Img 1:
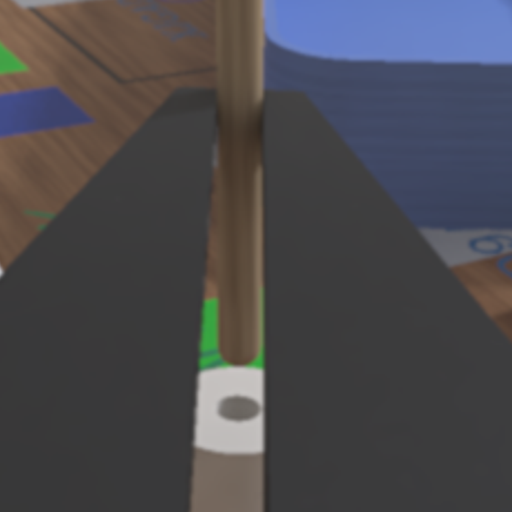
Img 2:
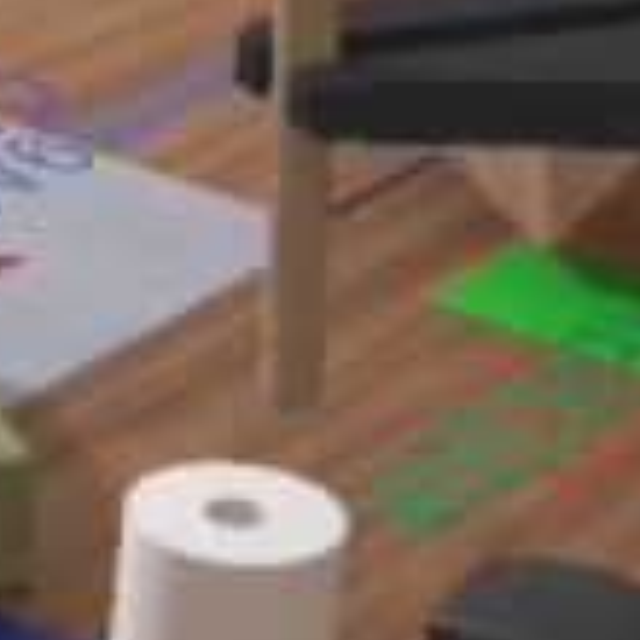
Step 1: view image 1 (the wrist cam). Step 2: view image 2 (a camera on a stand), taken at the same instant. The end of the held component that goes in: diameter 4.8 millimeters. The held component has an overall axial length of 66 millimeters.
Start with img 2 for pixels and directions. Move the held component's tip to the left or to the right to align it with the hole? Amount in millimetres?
Left, 3.5 mm
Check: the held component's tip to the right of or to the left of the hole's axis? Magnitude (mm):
Right, 3.5 mm
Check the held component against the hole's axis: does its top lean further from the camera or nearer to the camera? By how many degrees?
Nearer, 4 degrees
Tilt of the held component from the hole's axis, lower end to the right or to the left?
Right
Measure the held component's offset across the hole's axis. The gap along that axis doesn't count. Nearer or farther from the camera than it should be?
farther
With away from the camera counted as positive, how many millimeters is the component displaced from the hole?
2.2 mm
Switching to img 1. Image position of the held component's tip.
(239,364)
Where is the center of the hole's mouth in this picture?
(238,408)
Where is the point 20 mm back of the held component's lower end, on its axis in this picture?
(239,193)
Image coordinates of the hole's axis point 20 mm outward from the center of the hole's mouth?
(242,254)
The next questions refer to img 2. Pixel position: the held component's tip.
(291,410)
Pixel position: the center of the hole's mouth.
(236,512)
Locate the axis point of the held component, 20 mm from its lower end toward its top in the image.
(300,181)
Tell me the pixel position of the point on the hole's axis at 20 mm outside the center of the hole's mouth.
(261,282)
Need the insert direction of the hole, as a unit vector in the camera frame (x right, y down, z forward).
[-0.08, 0.87, 0.49]
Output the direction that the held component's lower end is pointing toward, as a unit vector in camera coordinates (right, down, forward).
[0.00, 0.84, 0.55]
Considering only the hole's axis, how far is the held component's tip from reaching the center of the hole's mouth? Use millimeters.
8.4 mm
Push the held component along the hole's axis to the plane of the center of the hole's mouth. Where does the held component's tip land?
(280,505)
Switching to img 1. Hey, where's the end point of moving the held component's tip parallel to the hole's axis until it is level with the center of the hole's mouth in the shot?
(237,428)
